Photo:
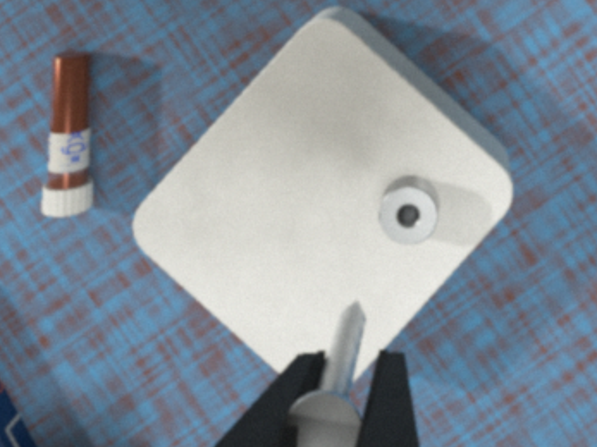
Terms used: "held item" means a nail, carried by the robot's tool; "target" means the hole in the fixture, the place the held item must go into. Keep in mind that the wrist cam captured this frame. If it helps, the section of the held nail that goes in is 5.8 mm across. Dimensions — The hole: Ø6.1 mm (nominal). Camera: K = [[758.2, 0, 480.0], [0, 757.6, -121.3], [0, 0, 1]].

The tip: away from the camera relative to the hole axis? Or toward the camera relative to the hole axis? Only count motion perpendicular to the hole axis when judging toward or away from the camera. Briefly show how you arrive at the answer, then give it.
Tip at (357, 301), hole at (408, 216)
Gap along the axis ≈ 38.7 mm
Pushed straight in, it lands at (377, 223)
Its miss has a component of 13.7 px away from the camera
Scale that way ≈ 3.7 px/mm
Offset = 13.7 / 3.7 = 3.7 mm
So: Away
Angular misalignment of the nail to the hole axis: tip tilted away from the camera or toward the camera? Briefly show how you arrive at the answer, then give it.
If it were straight, the nail would be seen about 29° from end-on
It's seen about 24° from end-on
Its tail end leans 29 - 24 = 5° toward the camera, so its tip points away from the camera
So: Away
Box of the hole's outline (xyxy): [397, 204, 419, 227]
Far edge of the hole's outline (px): (405, 227)
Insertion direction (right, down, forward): [-0.02, 0.01, 1.00]
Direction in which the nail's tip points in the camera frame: [-0.04, 0.10, 0.99]
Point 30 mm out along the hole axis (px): (398, 272)
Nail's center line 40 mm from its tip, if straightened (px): (322, 432)
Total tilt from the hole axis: 6°
